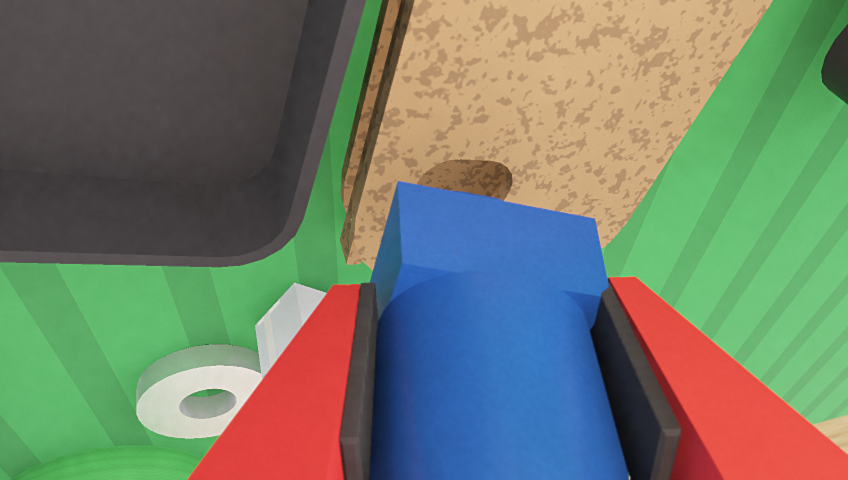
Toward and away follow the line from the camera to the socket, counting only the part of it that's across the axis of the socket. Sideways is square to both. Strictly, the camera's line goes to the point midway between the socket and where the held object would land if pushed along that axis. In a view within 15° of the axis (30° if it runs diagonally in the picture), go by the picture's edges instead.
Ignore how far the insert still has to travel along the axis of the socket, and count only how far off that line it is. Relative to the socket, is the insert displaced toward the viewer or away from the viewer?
Toward the viewer

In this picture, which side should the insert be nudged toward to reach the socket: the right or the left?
It should be nudged toward the right.

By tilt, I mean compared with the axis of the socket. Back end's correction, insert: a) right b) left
a

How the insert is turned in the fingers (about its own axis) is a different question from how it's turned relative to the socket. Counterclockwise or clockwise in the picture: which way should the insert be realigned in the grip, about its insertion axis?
counterclockwise

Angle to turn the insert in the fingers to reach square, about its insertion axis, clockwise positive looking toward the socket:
-15°

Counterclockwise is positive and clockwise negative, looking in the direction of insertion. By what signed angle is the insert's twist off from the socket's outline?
+2°

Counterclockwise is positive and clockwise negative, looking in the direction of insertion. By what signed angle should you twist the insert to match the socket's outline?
-2°

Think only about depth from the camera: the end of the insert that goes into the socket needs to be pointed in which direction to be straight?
Toward the camera

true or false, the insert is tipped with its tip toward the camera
false
